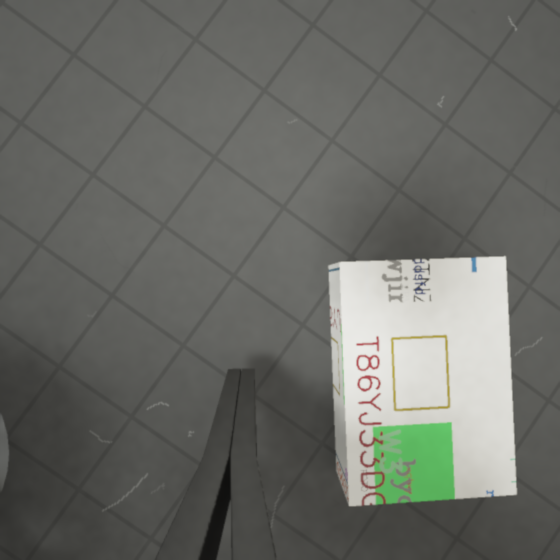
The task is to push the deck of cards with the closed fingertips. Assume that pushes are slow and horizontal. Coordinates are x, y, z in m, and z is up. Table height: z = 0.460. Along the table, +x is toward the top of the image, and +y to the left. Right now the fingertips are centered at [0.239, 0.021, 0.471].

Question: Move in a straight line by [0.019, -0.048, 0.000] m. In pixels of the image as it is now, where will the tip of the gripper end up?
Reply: [378, 327]

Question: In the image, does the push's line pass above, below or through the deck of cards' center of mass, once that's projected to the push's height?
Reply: Above it

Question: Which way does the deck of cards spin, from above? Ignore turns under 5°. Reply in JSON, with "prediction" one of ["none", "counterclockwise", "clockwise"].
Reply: {"prediction": "clockwise"}

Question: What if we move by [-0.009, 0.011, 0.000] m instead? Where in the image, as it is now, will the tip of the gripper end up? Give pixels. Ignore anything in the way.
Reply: [210, 410]
